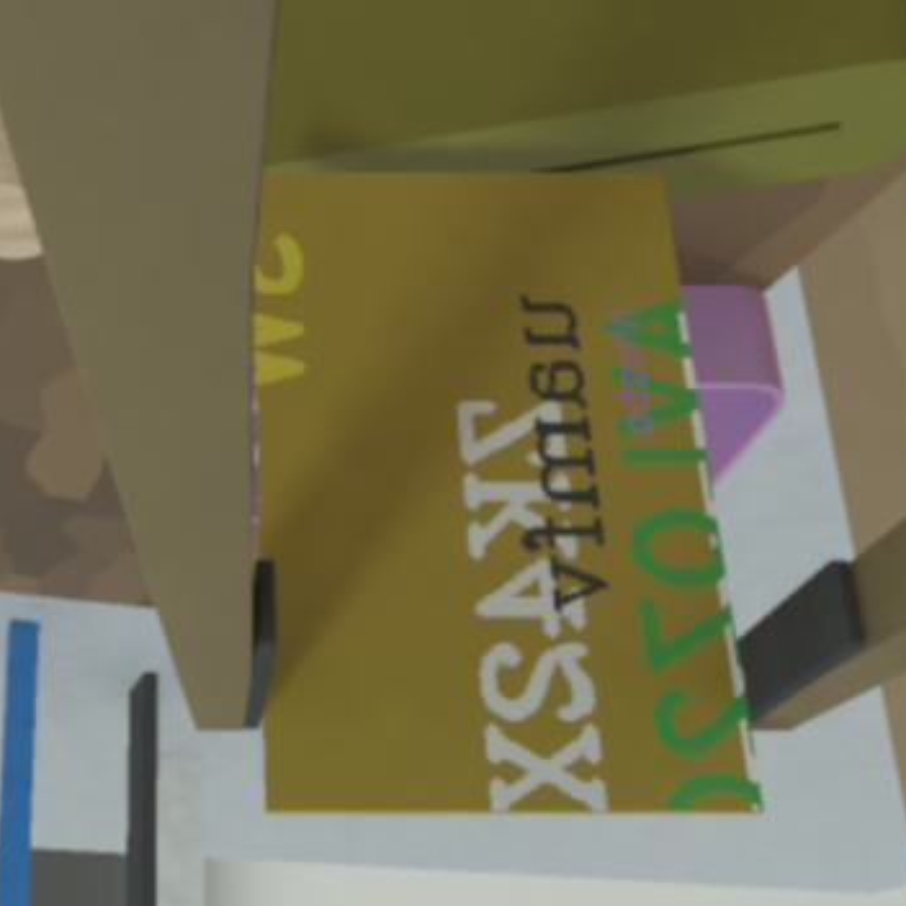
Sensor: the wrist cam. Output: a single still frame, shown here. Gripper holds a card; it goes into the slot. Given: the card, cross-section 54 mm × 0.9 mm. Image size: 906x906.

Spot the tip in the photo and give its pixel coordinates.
[455, 173]

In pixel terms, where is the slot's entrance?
[623, 160]

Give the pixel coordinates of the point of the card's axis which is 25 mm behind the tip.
[470, 335]

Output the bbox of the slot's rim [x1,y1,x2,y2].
[426, 122, 835, 195]

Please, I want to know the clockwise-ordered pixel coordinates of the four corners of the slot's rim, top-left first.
[426, 187], [835, 122], [832, 130], [427, 195]

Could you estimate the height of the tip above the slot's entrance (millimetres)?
6.3 mm

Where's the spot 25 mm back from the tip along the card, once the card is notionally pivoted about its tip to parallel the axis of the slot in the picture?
[470, 335]

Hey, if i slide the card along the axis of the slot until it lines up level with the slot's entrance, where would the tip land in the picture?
[451, 135]

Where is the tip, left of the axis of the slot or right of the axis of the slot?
Left

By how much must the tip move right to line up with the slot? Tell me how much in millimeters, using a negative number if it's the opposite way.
21.4

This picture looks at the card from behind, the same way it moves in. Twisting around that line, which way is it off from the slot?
Clockwise.

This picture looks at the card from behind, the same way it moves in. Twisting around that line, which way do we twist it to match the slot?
Counterclockwise.

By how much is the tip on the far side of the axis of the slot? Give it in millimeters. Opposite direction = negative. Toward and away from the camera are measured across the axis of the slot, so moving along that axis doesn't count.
-12.6

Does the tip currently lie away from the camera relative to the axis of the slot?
No

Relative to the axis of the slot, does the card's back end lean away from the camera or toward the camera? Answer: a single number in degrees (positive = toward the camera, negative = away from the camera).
0

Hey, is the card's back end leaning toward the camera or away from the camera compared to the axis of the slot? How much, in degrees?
0°
